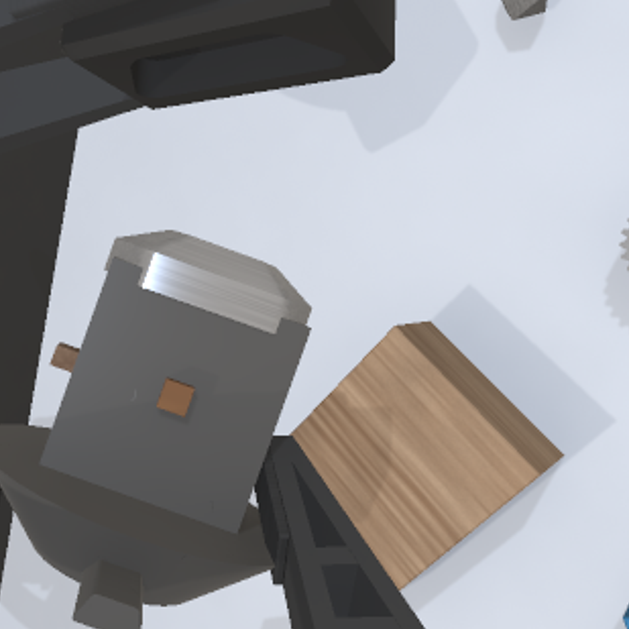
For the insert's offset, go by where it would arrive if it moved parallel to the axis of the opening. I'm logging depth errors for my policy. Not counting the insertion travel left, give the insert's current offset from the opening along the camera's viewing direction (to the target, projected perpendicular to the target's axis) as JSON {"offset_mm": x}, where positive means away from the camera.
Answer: {"offset_mm": 2.9}

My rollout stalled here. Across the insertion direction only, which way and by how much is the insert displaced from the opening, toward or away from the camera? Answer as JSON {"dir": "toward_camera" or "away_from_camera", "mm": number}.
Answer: {"dir": "away_from_camera", "mm": 2.9}

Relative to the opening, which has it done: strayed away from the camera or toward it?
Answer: away

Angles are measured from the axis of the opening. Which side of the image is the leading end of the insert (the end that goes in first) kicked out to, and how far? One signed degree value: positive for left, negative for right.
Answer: -17.2°

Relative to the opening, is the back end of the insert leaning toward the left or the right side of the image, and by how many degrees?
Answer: Toward the left side, 17.2 degrees

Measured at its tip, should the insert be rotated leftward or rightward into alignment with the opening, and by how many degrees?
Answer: Leftward, 17.2°

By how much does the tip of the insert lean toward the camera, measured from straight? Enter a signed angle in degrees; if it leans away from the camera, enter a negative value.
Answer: 8.1°

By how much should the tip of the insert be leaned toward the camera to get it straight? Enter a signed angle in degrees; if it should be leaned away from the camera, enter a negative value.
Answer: -8.1°

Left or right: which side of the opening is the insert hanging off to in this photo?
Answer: right
